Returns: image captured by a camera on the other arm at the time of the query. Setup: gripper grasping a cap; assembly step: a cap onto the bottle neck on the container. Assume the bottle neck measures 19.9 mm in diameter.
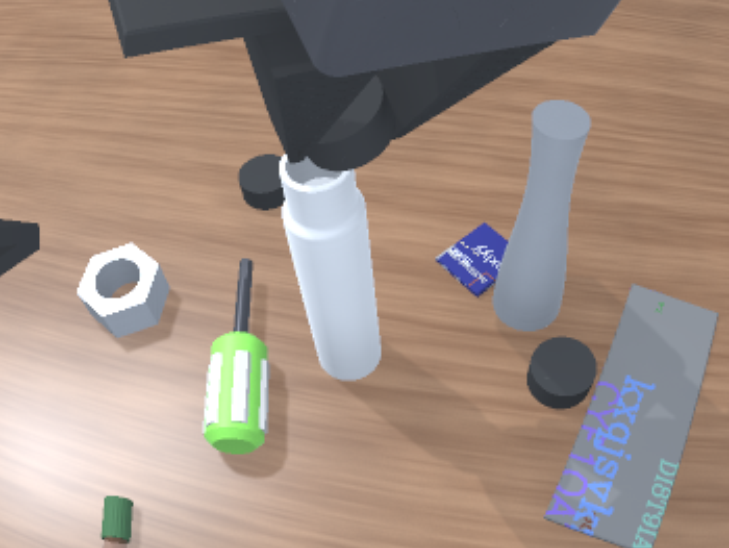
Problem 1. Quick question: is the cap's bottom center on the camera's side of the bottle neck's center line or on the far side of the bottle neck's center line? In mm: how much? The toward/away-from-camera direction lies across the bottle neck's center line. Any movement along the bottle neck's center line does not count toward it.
2 mm to the camera's side
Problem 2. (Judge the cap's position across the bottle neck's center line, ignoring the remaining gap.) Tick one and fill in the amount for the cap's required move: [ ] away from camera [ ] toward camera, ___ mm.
Away from camera, 2 mm
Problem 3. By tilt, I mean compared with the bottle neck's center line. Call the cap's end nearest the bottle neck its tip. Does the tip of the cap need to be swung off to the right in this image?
No.
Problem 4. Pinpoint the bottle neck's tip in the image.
[315, 163]
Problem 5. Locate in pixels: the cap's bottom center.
[349, 132]
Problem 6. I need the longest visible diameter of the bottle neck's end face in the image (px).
75
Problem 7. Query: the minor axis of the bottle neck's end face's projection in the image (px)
53
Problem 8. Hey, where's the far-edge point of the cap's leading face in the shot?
[343, 99]
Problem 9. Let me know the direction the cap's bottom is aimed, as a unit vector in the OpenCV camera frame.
[0.27, 0.58, 0.77]
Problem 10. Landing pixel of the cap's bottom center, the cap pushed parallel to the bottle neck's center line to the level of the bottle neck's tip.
[353, 163]
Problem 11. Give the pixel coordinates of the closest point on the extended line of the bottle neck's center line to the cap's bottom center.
[310, 132]
